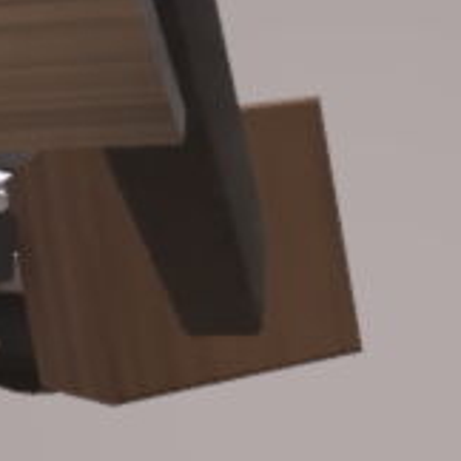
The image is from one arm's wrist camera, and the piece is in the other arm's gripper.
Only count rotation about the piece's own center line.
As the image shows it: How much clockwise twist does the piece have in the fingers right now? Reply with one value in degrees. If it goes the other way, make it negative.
-15

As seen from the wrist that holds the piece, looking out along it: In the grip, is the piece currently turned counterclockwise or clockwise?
Clockwise
